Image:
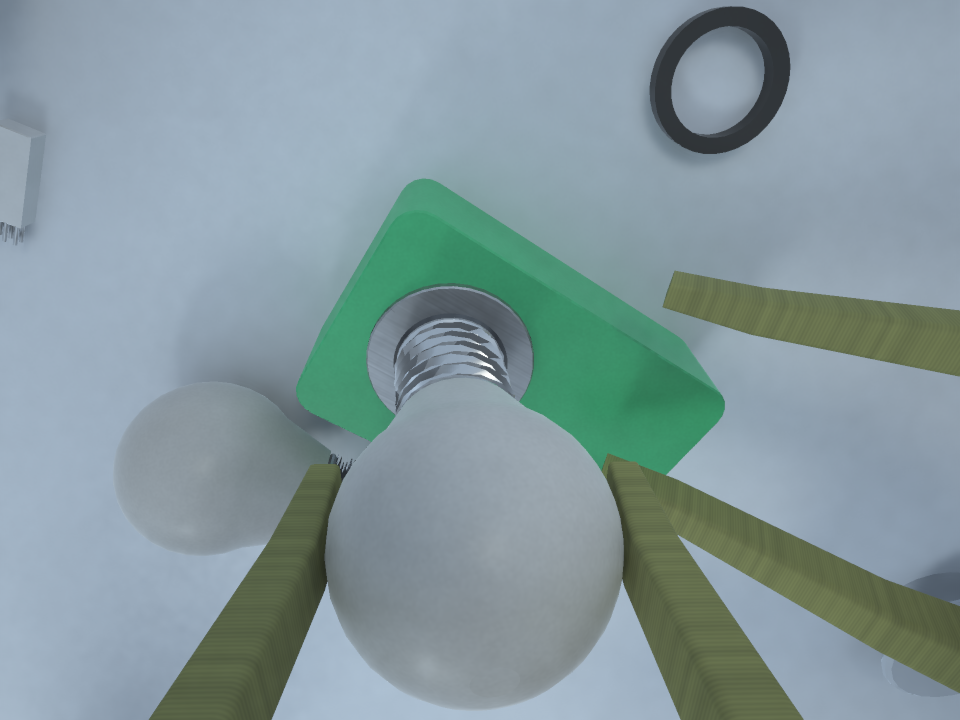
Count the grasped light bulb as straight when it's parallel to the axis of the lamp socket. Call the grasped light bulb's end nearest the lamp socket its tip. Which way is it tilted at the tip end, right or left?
left

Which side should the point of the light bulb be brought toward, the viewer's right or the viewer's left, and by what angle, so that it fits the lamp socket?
The viewer's right, 5°

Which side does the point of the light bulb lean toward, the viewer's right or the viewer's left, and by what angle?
The viewer's left, 5°

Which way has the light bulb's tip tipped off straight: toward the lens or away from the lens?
Toward the lens, by 3°.

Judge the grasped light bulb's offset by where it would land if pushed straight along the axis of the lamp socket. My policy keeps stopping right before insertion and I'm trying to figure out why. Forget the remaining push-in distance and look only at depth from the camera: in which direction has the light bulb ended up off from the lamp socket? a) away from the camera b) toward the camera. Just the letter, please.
b

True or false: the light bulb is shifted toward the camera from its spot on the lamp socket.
True

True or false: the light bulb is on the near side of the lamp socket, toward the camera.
True
